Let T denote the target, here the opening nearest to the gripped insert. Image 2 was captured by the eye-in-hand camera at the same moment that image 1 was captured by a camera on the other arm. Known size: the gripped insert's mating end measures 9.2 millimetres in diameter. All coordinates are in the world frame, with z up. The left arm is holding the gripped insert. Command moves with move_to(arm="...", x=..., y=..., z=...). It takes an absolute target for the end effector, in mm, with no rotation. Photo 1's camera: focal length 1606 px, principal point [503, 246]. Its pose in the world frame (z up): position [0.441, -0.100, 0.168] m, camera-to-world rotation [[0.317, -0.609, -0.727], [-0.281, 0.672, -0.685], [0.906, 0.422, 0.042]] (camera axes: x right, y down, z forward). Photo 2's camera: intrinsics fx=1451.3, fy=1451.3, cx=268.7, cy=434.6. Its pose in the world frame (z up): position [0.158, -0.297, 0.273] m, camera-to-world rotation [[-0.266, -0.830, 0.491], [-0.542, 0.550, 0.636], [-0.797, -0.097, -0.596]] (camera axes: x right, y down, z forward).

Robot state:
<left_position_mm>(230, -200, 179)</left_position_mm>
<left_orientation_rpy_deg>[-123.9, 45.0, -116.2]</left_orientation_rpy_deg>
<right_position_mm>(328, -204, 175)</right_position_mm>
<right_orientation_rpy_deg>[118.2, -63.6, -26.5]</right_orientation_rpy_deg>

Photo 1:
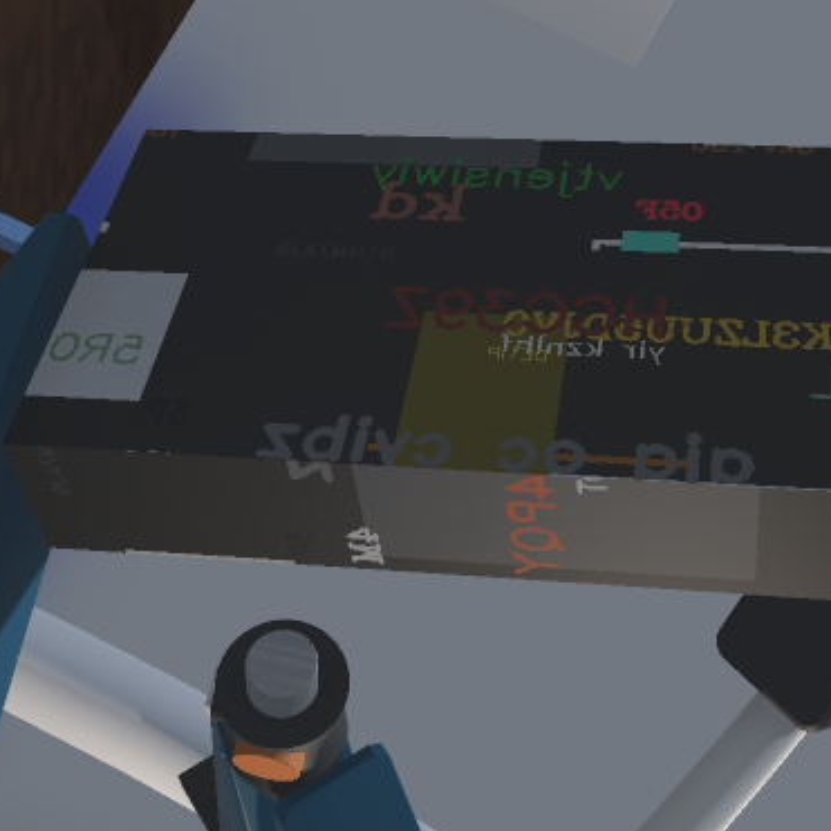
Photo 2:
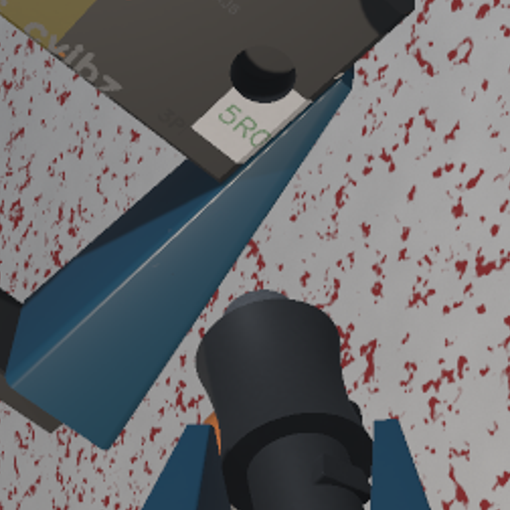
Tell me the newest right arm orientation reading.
[118.2, -63.6, -26.5]
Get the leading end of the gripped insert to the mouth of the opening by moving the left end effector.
move_to(arm="left", x=281, y=-197, z=159)
